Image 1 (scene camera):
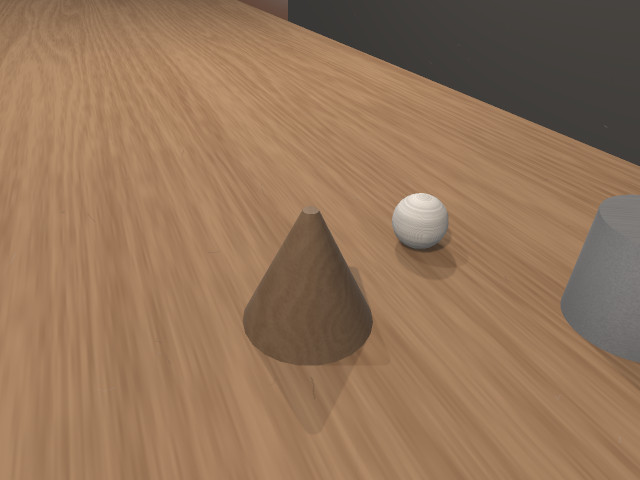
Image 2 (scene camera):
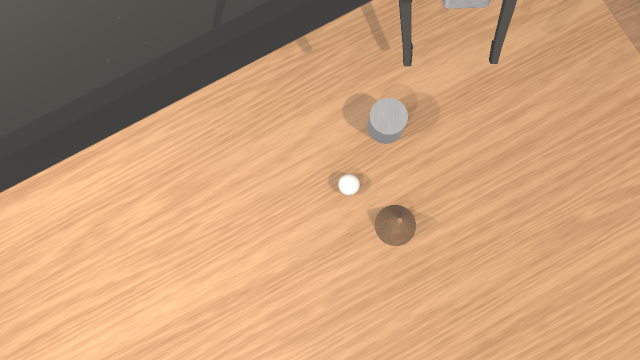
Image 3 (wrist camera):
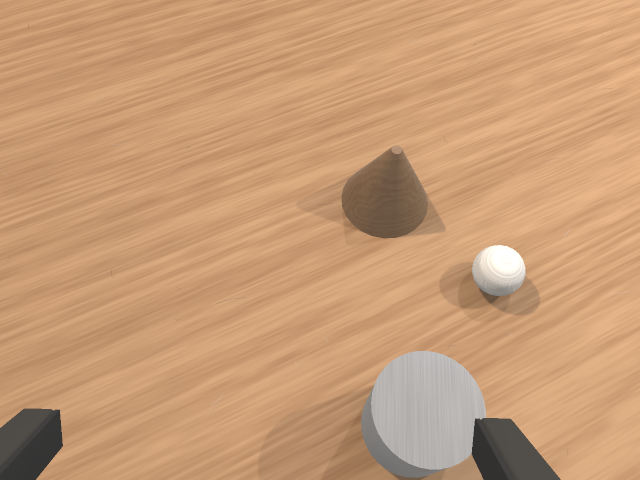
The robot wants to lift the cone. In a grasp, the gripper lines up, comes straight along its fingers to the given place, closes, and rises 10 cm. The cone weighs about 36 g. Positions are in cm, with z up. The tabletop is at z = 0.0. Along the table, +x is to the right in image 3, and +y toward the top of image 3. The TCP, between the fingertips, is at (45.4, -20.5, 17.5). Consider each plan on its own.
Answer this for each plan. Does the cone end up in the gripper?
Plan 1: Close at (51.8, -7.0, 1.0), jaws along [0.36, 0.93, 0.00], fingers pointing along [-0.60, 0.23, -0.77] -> No.
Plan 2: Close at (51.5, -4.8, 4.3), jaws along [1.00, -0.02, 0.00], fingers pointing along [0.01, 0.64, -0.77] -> No.
